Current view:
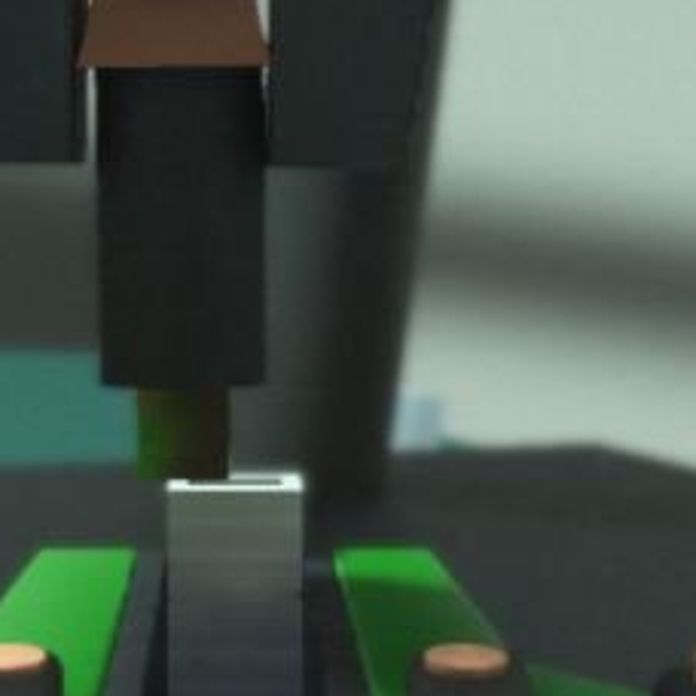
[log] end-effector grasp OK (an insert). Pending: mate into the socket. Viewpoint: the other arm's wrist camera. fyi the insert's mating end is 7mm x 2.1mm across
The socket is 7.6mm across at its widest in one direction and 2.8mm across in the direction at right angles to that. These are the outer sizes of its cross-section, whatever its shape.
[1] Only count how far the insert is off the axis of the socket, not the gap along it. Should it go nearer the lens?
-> No
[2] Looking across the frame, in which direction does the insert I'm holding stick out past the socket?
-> To the left.
